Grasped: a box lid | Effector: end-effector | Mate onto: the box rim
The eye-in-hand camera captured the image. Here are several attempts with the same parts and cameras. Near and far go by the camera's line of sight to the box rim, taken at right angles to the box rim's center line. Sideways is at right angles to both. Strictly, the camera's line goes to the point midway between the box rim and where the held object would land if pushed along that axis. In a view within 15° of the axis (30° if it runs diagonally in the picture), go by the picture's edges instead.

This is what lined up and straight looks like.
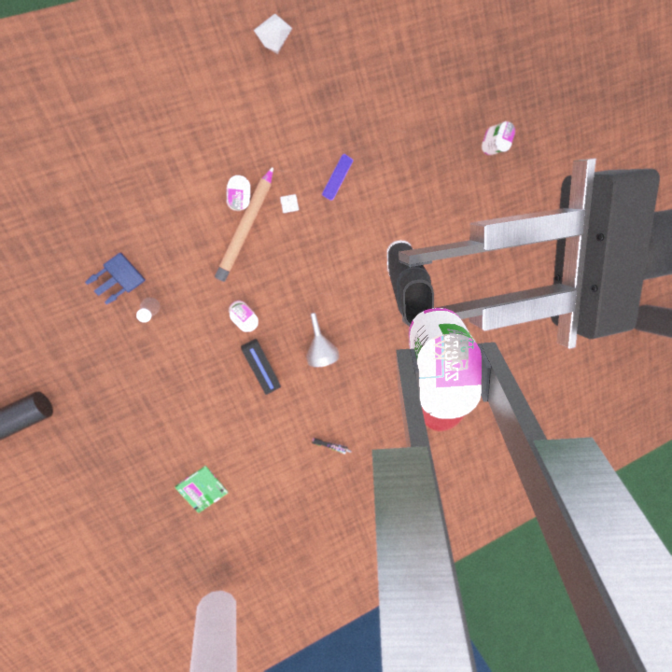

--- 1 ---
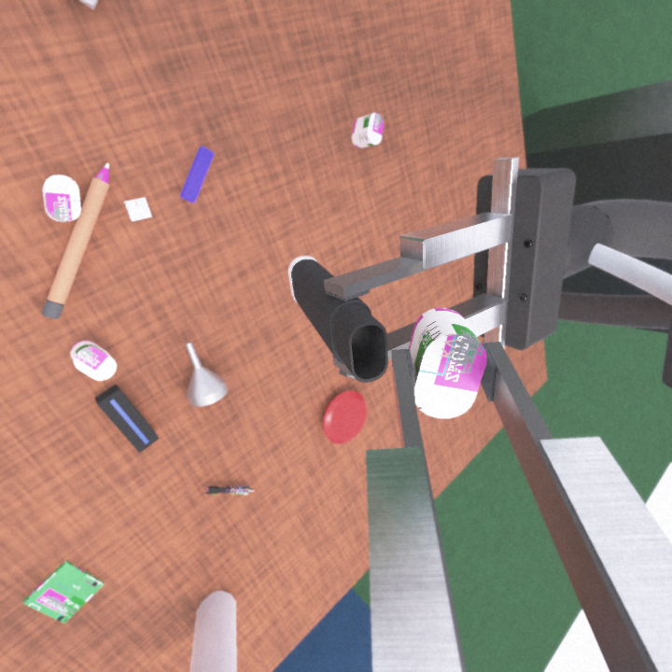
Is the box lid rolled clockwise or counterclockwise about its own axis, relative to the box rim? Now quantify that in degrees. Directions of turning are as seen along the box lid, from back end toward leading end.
clockwise, 15.7°
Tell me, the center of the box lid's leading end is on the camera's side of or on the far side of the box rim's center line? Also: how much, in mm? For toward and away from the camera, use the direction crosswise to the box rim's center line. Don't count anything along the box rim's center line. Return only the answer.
far side, 19 mm
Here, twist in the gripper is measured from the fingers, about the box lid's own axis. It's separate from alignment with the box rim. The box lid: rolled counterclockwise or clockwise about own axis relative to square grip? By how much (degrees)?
clockwise, 15.7°
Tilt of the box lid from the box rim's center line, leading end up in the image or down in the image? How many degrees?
up, 13.3°
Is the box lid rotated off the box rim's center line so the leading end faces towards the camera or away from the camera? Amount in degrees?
away, 15.4°
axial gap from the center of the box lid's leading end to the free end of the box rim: 5 mm

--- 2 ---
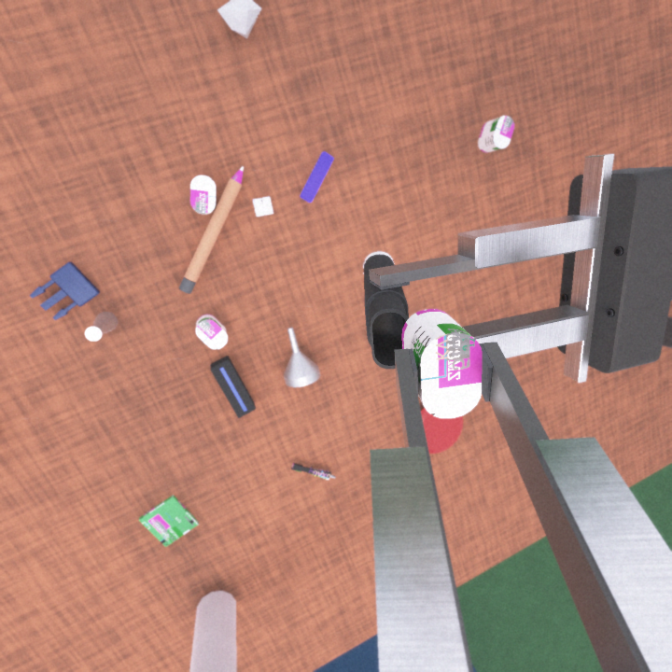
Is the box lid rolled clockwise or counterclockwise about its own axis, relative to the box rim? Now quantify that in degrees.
0.0°
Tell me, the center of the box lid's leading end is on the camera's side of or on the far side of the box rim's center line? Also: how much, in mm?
far side, 7 mm
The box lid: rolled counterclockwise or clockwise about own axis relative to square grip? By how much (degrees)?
0.0°
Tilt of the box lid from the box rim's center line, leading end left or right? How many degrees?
left, 8.2°
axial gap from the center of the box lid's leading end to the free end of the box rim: 3 mm

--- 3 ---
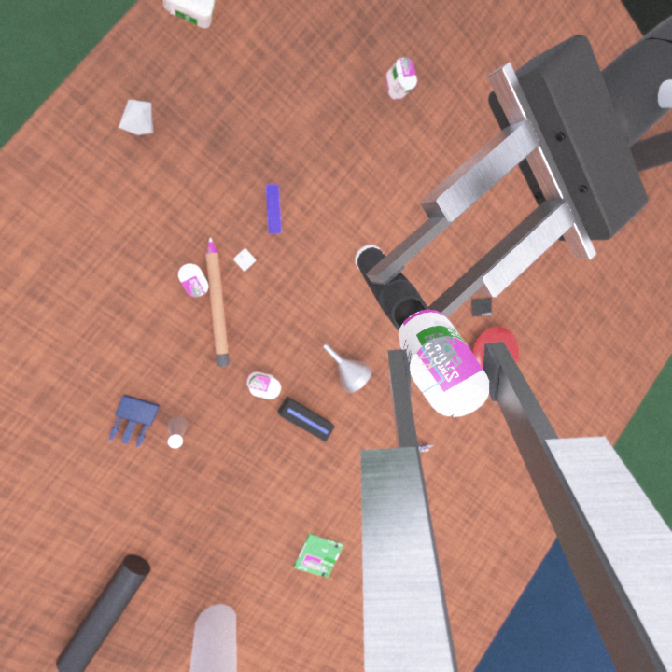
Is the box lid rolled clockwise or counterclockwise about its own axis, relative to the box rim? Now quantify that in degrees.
clockwise, 0.6°
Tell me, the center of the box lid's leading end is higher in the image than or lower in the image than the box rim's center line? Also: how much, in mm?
0 mm
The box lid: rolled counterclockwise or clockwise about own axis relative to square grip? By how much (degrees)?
counterclockwise, 29.0°
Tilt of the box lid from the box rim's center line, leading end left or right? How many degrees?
right, 4.5°
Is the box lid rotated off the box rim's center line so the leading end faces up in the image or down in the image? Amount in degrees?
down, 0.4°
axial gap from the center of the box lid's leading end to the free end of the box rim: 29 mm

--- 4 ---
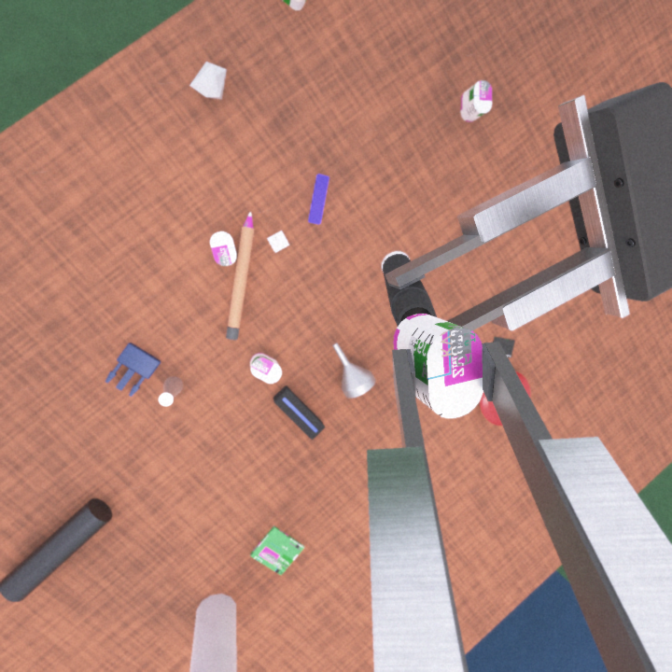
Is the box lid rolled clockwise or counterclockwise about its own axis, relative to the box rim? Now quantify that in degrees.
clockwise, 17.7°
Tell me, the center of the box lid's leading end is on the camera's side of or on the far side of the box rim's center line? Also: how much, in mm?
far side, 1 mm
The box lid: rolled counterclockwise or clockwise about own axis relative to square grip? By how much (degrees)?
counterclockwise, 1.1°
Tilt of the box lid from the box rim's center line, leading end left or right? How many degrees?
left, 21.2°
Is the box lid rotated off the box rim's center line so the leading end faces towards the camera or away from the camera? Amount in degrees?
away, 0.7°
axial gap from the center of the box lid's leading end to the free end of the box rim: 20 mm

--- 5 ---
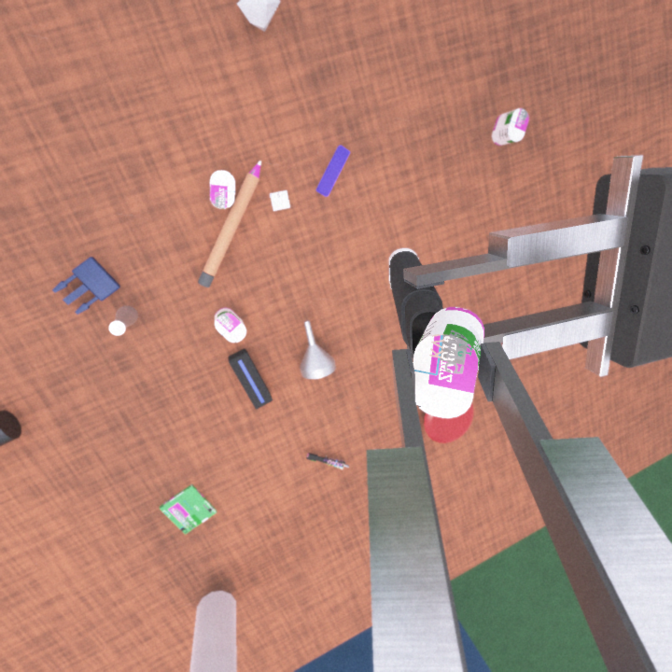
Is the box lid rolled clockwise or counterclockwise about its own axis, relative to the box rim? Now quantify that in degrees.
clockwise, 7.4°
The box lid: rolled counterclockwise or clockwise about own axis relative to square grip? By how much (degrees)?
clockwise, 7.5°
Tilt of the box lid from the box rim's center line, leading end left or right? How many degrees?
right, 17.5°
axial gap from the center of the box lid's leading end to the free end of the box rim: 12 mm

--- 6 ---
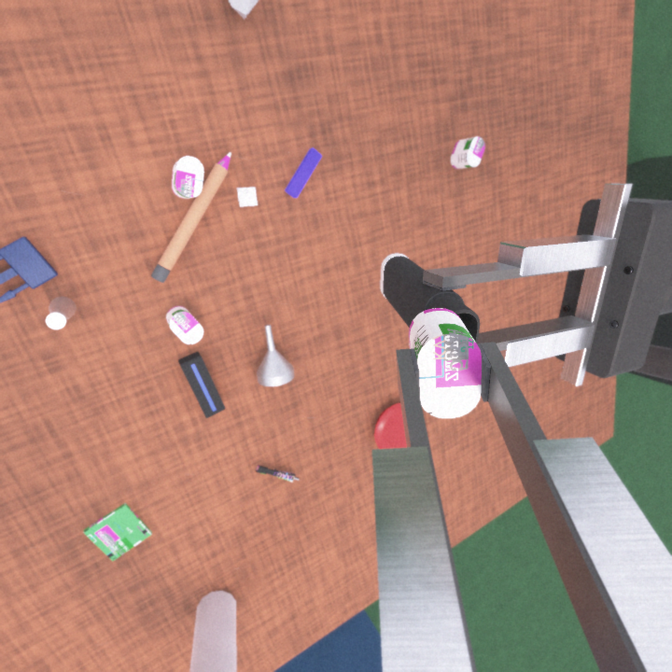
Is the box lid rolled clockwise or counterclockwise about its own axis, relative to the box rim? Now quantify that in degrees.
counterclockwise, 6.5°
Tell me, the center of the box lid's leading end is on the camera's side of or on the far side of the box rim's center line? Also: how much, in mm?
camera's side, 10 mm
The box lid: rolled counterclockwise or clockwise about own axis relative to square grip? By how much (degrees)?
0.0°
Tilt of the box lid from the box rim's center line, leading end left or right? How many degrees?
right, 7.1°
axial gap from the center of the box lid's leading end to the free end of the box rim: 7 mm

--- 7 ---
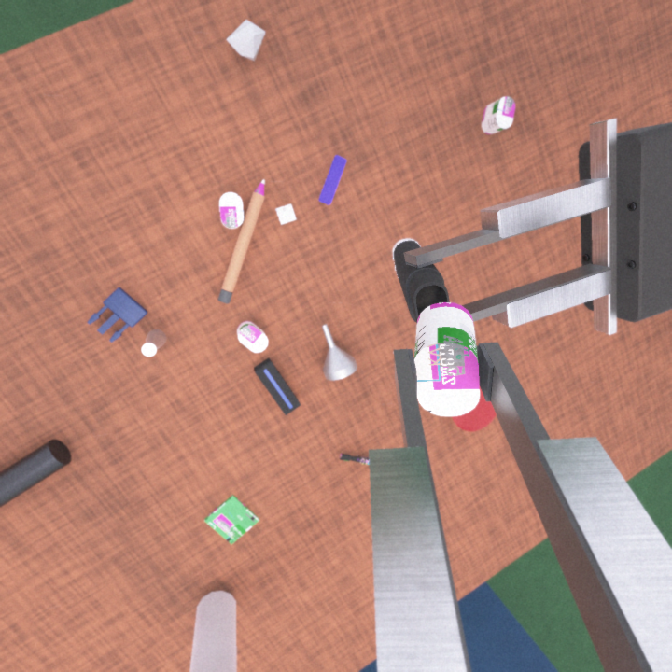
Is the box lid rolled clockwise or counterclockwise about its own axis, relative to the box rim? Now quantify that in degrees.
clockwise, 3.4°
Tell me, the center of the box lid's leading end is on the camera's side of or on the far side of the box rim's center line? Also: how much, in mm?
far side, 2 mm
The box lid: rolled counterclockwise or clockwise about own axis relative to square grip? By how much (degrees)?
counterclockwise, 4.9°
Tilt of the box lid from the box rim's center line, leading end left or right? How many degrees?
right, 13.2°
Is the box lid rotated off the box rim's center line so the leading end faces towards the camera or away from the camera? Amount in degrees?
towards, 6.2°
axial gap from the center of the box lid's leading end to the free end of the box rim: 32 mm
